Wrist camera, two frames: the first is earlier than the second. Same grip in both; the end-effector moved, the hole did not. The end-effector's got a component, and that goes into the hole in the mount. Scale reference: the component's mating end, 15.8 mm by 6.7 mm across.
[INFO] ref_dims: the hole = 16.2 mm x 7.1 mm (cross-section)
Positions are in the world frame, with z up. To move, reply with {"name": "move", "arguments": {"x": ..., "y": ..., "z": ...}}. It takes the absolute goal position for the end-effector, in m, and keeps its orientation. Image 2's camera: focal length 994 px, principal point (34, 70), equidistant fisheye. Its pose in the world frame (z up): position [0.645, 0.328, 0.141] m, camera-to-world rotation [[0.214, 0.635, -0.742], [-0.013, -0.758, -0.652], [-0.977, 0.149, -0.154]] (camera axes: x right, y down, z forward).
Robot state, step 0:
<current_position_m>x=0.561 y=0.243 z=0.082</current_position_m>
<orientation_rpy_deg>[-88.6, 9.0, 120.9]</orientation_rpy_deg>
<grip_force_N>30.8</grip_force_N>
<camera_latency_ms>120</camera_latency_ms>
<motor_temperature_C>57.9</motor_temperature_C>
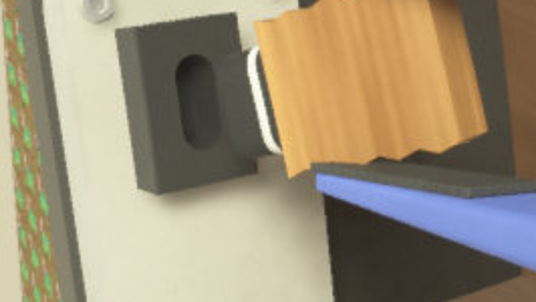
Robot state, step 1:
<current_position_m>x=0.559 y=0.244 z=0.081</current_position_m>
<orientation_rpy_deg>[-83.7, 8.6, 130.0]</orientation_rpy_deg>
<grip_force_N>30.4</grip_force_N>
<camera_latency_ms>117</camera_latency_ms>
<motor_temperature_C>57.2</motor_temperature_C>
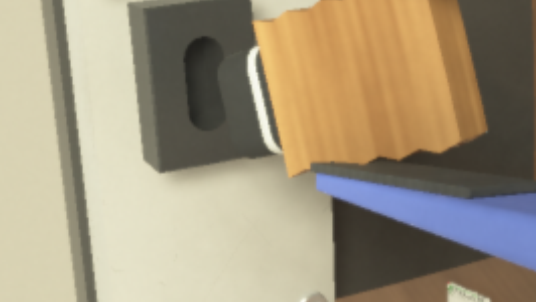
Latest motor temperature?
57.2 C

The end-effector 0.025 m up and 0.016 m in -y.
{"name": "move", "arguments": {"x": 0.559, "y": 0.228, "z": 0.106}}

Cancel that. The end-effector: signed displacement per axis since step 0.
x=-0.002 y=0.001 z=-0.001
